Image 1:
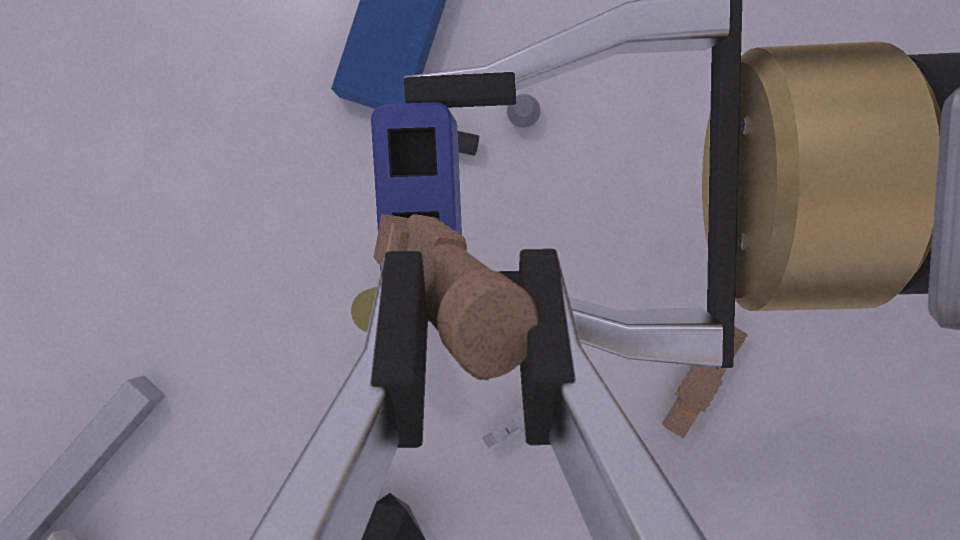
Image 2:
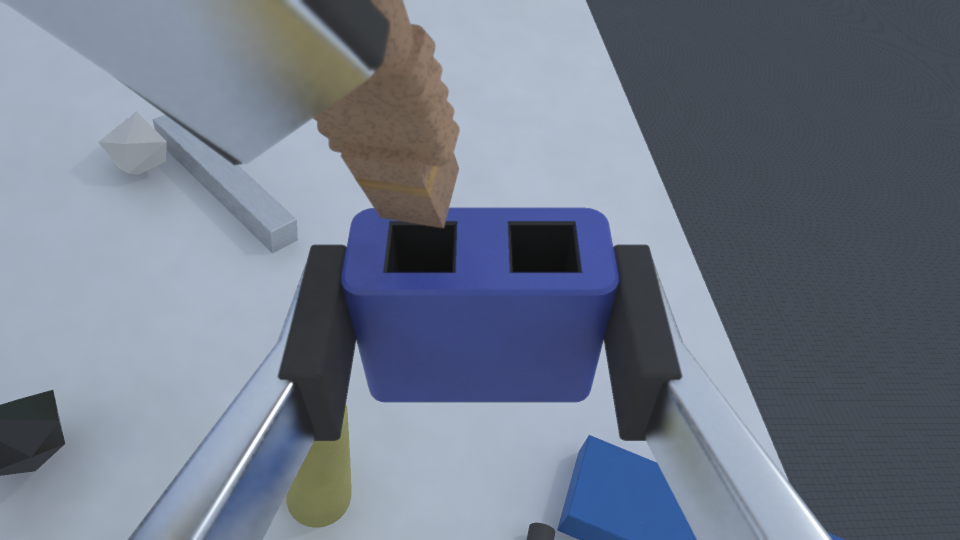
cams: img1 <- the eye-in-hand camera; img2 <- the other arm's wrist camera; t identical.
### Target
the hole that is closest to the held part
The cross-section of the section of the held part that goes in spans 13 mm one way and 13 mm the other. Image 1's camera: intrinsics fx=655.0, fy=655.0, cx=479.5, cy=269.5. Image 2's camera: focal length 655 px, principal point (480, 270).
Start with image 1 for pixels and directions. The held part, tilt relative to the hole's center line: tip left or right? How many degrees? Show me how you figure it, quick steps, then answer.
Tip at (398, 238)
50 mm back along its center line: (449, 287)
If it were straight, that would be at (368, 264)
The difference has a component of 78.5 px right
At about 4.53 px/mm, that's 78.5 / 4.53 = 17.3 mm
Its tail end leans asin(17.3 / 50) = 20° that way, so its tip points left
Answer: 20 deg left
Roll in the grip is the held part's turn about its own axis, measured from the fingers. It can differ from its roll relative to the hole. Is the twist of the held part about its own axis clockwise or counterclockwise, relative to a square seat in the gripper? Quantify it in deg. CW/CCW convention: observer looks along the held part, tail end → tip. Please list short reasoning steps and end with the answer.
Across its tip, its midline runs from (394, 258) to (402, 218)
Square in the fingers, that would run from (399, 258) to (397, 217)
So it's rolled about 14° clockwise
Answer: 14 deg clockwise
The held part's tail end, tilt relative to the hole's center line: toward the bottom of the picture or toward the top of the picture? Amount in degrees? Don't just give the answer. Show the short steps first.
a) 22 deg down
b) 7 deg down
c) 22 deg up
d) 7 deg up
Tip at (398, 238)
50 mm back along its center line: (449, 287)
If it were straight, that would be at (368, 264)
The difference has a component of 25.5 px toward the bottom of the picture
At about 4.48 px/mm, that's 25.5 / 4.48 = 5.7 mm
Its tail end leans asin(5.7 / 50) = 7° that way, so its tip points toward the top of the picture
Answer: b
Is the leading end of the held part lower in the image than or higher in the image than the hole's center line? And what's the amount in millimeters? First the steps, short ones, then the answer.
Tip at (398, 238), hole at (416, 235)
Gap along the axis ≈ 10.5 mm
Pushed straight in, it lands at (403, 234)
Its miss has a component of 0.6 px toward the top of the picture
Scale that way ≈ 3.23 px/mm
Offset = 0.6 / 3.23 = 0.2 mm
Answer: 0.2 mm higher
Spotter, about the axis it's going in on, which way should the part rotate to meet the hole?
Counterclockwise
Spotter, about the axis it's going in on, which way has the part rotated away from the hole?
Clockwise
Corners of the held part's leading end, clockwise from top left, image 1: (382, 214), (422, 221), (414, 261), (374, 255)
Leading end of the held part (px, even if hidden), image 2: (420, 194)
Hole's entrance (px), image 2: (421, 246)
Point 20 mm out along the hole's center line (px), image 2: (413, 172)
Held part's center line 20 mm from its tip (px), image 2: (395, 141)
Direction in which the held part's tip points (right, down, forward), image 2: [0.13, 0.34, 0.93]
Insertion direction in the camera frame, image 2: [0.00, 0.65, 0.76]
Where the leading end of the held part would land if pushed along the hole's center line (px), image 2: (424, 231)
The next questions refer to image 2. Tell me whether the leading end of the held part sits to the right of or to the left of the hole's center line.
Right
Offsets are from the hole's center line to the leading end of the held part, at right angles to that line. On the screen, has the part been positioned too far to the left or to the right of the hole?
It has been positioned too far to the right.
